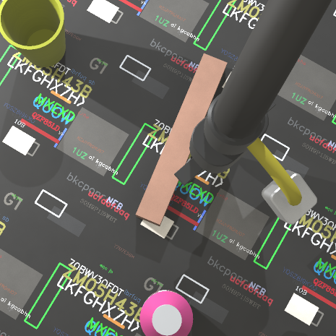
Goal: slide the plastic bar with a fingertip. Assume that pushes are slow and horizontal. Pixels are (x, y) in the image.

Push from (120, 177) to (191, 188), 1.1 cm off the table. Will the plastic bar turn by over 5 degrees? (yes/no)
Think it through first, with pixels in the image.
In the image, it goes mostly right.
The center of mass is at (181, 139).
The push's line passes below the center of mass.
Pushing right, below the center of mass, turns it counterclockwise.
Answer: yes
